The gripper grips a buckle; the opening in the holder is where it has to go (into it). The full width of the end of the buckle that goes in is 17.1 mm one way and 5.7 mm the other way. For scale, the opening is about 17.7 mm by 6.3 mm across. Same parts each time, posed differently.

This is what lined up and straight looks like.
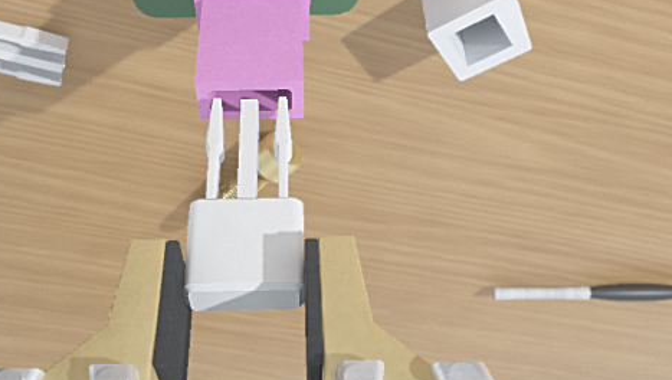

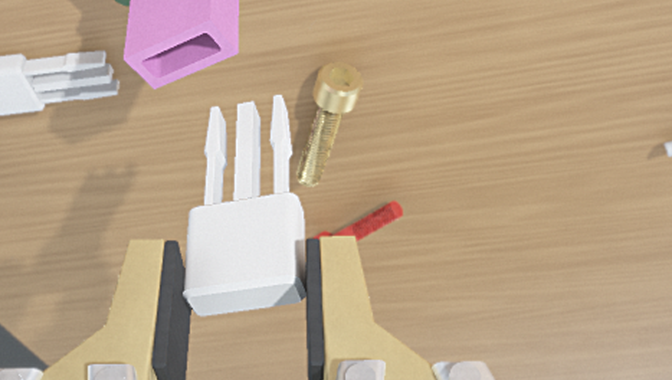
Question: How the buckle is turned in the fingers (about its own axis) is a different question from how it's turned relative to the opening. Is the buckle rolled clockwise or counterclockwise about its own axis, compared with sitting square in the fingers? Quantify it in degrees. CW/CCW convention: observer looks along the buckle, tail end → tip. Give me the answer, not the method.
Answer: counterclockwise, 13°
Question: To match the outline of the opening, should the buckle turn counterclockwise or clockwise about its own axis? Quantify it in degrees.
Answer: counterclockwise, 15°
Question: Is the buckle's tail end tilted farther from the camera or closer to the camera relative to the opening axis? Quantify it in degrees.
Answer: closer, 4°
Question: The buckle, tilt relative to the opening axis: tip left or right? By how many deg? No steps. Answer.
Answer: right, 2°

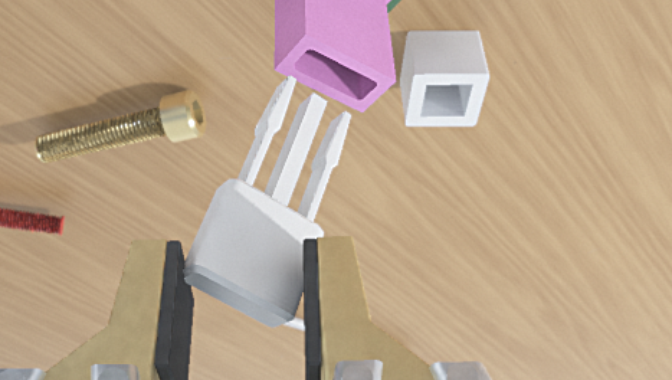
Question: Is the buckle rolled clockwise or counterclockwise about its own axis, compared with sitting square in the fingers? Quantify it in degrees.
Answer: clockwise, 31°
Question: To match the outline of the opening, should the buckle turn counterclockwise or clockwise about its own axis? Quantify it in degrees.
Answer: clockwise, 3°
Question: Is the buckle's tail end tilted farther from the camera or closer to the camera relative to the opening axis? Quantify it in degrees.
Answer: farther, 4°
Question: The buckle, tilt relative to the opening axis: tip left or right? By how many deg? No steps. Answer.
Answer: right, 19°

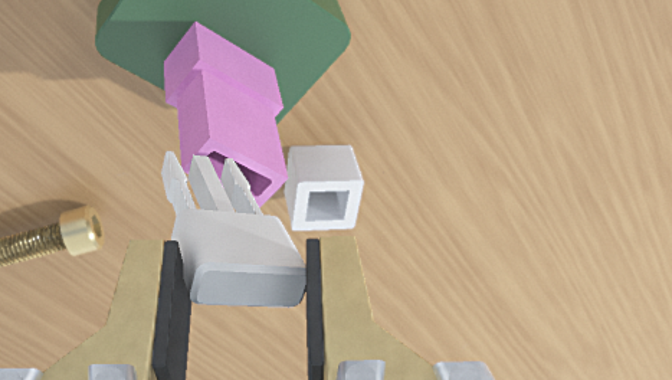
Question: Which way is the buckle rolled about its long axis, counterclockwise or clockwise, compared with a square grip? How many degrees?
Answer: clockwise, 17°
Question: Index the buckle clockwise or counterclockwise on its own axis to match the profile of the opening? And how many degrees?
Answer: clockwise, 20°
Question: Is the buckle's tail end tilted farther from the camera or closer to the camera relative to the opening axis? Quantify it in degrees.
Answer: closer, 11°
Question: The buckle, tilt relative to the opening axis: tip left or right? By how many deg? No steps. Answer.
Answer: left, 10°

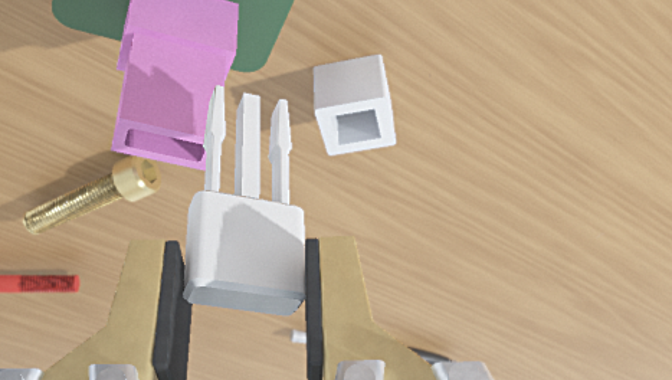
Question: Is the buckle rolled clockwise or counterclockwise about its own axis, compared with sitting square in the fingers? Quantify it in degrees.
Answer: clockwise, 20°
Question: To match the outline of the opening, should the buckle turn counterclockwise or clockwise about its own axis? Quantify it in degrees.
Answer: clockwise, 1°
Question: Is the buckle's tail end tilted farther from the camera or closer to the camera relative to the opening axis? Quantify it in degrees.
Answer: farther, 2°
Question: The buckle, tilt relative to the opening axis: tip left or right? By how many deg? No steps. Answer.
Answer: left, 1°

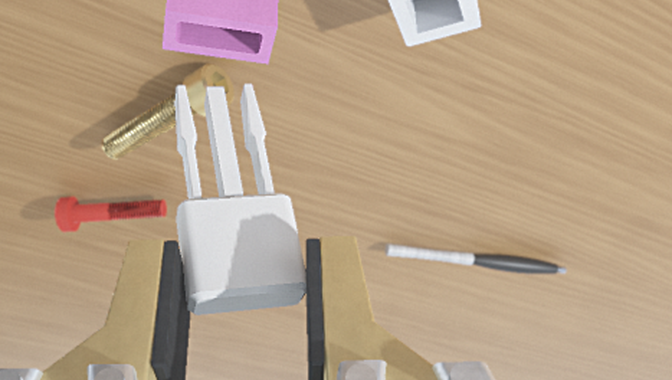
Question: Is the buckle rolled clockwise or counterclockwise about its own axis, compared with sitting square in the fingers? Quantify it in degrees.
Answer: clockwise, 12°
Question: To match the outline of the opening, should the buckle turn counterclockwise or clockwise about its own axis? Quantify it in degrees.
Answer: 0°
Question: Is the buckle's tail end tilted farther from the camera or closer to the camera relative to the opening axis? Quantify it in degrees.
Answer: farther, 1°
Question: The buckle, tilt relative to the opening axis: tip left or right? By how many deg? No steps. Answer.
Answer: left, 11°

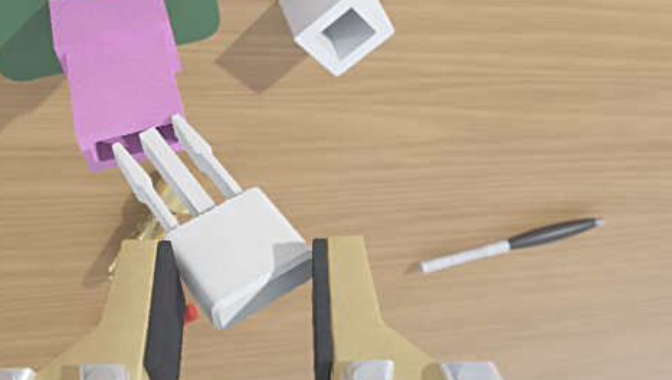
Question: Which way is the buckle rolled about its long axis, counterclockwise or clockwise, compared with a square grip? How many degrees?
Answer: counterclockwise, 2°
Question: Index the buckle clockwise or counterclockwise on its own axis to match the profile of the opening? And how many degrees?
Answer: counterclockwise, 2°
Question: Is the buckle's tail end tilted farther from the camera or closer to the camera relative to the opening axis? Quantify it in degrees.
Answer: closer, 3°
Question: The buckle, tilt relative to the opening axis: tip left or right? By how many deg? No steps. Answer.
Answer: left, 19°

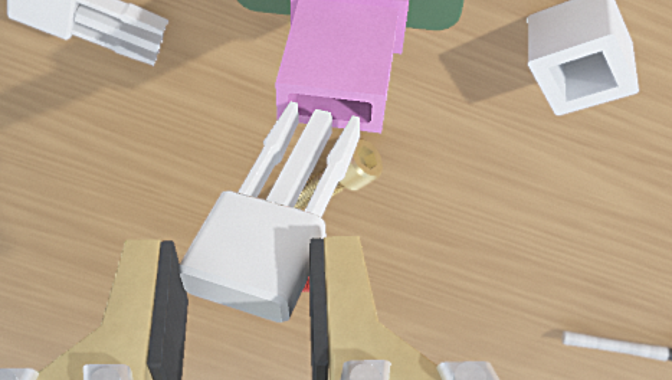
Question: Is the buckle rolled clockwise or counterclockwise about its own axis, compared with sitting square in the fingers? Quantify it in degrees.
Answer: counterclockwise, 3°
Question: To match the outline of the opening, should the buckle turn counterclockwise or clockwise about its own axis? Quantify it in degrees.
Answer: clockwise, 4°
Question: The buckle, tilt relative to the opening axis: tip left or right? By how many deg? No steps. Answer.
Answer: right, 12°
